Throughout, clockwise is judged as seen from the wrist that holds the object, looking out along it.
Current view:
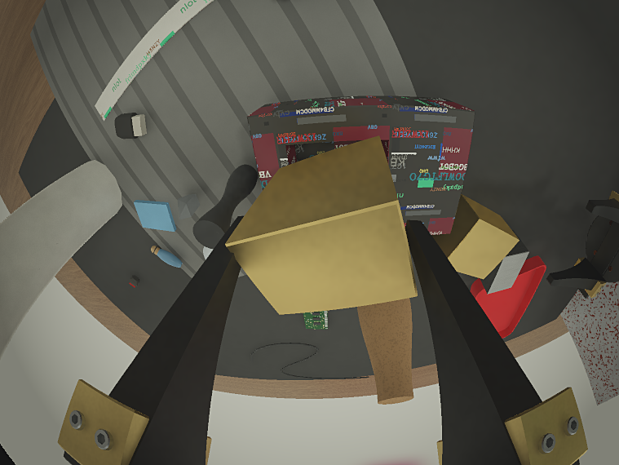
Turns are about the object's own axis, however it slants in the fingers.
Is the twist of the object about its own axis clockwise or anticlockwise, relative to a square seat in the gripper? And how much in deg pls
anticlockwise, 23 degrees
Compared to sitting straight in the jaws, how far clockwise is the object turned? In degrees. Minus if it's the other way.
-23
